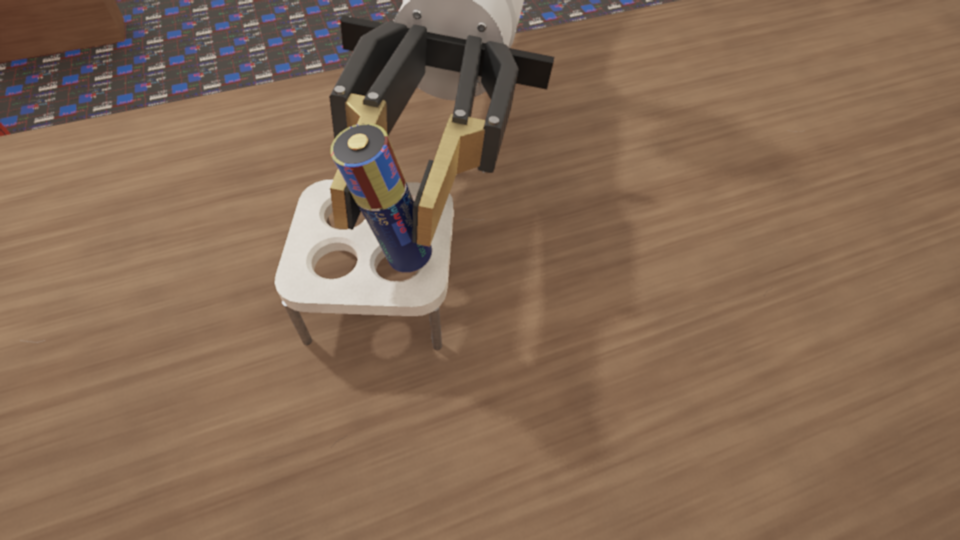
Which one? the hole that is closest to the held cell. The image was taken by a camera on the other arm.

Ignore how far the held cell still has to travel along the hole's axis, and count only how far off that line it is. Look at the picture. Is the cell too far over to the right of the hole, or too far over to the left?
right
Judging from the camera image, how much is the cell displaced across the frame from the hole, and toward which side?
6 mm toward the right
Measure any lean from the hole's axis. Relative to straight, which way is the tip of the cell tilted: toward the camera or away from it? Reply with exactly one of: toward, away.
away
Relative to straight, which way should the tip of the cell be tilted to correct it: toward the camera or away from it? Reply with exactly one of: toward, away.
toward
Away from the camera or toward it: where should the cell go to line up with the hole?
Away from it
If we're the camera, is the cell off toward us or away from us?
toward us
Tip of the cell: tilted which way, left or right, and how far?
10° to the right
